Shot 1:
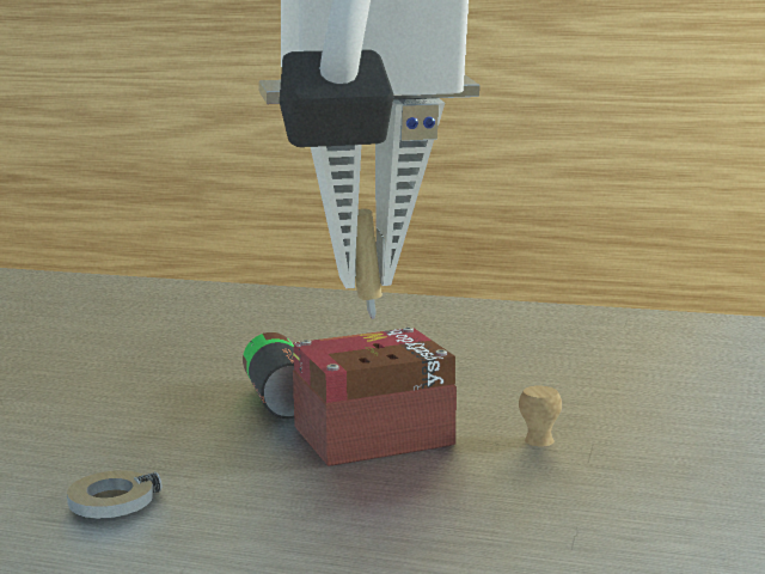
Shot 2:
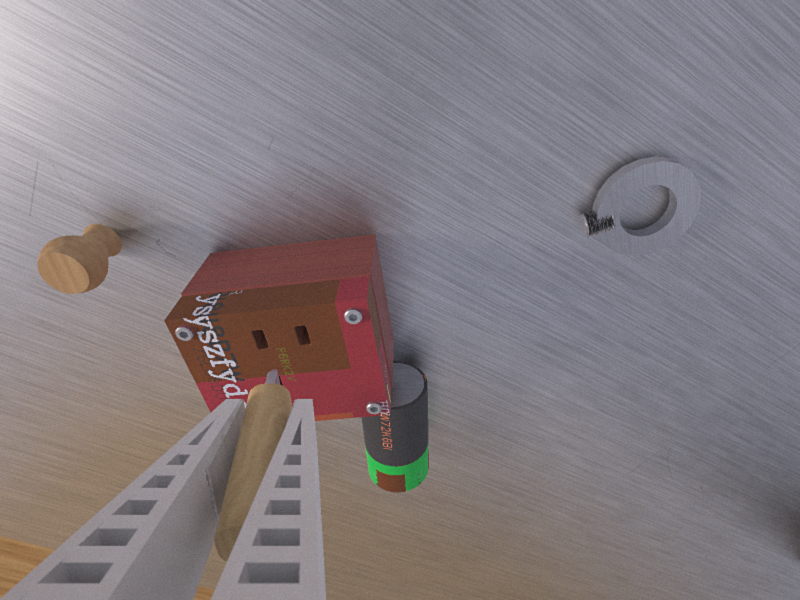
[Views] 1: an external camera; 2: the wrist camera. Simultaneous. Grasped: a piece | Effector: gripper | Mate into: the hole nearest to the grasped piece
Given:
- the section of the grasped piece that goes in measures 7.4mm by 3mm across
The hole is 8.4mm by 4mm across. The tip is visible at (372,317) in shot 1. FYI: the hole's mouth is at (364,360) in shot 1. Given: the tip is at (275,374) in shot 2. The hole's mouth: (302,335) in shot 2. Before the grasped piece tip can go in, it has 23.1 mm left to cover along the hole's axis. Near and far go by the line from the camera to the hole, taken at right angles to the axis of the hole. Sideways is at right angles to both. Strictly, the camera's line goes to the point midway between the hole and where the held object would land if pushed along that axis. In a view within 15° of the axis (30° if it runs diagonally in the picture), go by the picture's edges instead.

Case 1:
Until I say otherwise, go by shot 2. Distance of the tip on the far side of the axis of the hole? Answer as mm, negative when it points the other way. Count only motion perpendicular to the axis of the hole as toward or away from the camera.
-1.8

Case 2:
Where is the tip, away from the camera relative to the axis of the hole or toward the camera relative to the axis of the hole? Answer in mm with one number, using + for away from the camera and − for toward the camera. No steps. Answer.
-1.8

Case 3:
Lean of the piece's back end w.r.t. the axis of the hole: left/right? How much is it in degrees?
5° right

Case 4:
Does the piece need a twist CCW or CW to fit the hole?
It needs a 7° twist CCW.

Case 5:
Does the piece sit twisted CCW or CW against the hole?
It sits twisted 7° CW.

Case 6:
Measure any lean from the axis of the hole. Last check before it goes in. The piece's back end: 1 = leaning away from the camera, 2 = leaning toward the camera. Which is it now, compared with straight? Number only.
2

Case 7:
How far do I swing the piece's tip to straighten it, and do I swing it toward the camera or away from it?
4°, toward the camera

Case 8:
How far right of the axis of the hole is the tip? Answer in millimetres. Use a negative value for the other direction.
-4.7
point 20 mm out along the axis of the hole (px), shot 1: (363,322)
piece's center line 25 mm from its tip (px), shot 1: (366,270)
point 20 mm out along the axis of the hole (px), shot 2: (291,375)
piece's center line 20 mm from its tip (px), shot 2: (267,422)
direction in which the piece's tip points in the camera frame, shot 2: [-0.11, -0.53, 0.84]
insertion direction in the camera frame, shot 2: [0.00, -0.56, 0.83]
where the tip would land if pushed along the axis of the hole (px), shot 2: (290,328)
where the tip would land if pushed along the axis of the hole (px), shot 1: (372,361)
